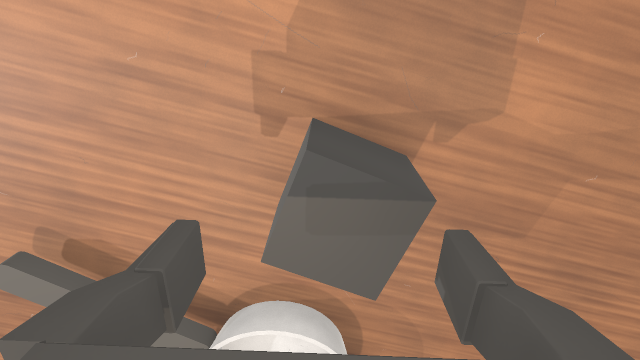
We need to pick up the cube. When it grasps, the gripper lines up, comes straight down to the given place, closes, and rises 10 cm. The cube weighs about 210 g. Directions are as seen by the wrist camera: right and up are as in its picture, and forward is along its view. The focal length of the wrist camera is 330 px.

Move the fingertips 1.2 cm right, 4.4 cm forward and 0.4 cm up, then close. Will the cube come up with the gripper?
Yes.
